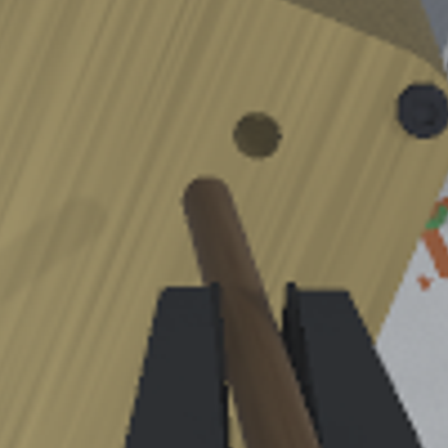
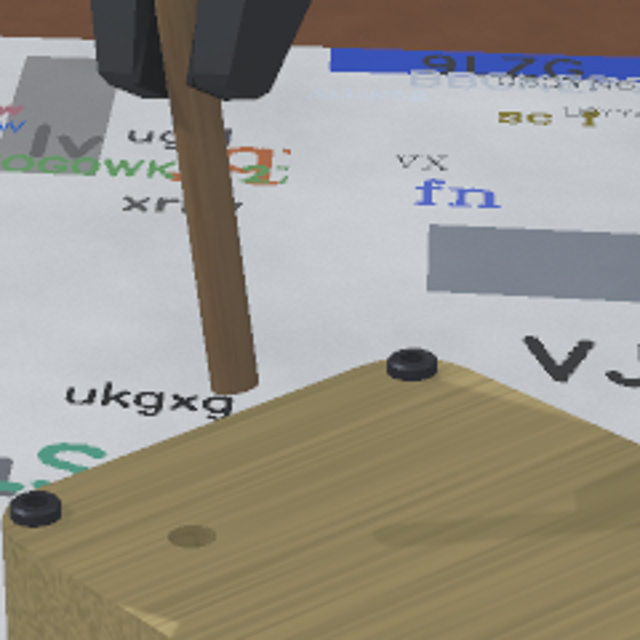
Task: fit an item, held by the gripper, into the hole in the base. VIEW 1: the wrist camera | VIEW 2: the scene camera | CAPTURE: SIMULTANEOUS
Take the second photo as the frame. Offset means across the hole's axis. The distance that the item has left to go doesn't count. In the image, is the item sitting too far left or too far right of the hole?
Right
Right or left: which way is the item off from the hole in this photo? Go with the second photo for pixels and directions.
It's off to the right.
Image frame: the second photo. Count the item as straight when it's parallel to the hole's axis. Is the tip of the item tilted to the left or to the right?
The tip is tilted to the right.
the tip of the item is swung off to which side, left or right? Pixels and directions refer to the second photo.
right
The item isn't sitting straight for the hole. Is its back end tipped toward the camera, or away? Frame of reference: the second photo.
Away
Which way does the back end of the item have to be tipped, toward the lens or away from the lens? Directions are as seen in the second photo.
Toward the lens
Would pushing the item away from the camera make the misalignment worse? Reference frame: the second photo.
No
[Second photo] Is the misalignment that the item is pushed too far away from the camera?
No
